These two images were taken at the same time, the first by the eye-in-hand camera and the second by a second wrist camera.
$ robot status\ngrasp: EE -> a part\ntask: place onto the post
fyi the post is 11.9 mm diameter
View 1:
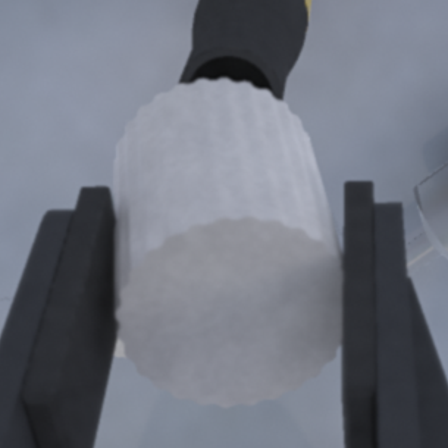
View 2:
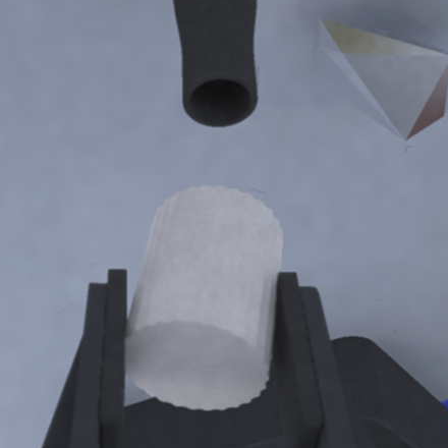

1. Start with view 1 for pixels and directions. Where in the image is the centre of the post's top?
(230, 97)
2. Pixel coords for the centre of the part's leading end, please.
(215, 168)
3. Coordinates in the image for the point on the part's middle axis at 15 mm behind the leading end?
(228, 257)
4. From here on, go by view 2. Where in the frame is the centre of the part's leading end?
(217, 233)
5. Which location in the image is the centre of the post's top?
(220, 102)
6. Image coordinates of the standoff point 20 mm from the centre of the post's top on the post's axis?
(224, 201)
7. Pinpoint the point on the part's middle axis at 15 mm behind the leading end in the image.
(202, 315)
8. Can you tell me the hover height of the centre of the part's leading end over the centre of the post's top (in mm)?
24.6
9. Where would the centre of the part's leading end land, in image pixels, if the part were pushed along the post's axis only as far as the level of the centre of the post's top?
(212, 110)
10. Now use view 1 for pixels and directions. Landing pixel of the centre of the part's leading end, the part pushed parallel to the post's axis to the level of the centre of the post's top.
(238, 81)
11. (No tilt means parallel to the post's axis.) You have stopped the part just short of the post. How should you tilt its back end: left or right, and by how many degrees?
Left, 12°
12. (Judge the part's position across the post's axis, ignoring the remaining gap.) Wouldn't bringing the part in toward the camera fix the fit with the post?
No
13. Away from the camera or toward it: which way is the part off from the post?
toward
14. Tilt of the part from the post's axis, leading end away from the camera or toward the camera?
toward
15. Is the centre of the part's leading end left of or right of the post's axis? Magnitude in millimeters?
0.5 mm right
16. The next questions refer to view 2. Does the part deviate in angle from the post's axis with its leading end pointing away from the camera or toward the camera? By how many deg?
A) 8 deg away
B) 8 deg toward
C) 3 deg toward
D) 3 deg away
A
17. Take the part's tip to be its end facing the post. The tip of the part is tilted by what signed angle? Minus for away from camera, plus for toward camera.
-8°
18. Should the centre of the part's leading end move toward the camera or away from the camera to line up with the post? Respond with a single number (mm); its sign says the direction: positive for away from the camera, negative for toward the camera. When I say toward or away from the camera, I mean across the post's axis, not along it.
-1.7
